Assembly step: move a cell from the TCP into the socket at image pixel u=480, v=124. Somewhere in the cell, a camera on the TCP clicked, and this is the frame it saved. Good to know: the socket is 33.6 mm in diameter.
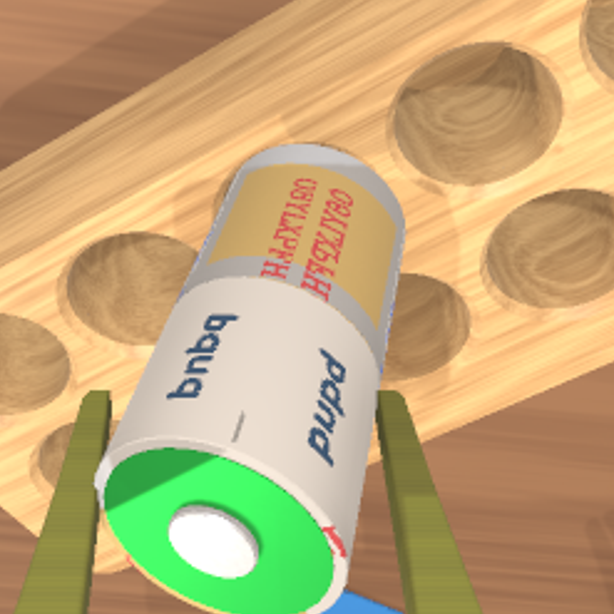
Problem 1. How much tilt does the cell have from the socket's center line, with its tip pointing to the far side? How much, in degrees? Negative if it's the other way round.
6
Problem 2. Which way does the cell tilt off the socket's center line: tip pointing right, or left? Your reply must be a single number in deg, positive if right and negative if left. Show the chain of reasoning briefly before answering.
Tip at (314, 218)
50 mm back along its center line: (239, 458)
If it were straight, that would be at (350, 474)
The difference has a component of 102.7 px left
At about 7.4 px/mm, that's 102.7 / 7.4 = 13.9 mm
Its back end leans asin(13.9 / 50) = 16° that way, so its tip points right
Answer: 16
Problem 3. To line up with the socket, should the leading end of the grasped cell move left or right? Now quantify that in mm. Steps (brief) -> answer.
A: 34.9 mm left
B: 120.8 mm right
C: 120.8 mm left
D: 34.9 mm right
Tip at (314, 218), socket at (480, 124)
Gap along the axis ≈ 17.3 mm
Pushed straight in, it lands at (306, 160)
Its miss has a component of 177.1 px left
Scale that way ≈ 5.07 px/mm
Offset = 177.1 / 5.07 = 34.9 mm
Answer: D
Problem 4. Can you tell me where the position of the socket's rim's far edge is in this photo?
(496, 189)
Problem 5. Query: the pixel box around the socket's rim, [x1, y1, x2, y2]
[396, 50, 567, 192]
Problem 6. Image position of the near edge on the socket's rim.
(464, 54)
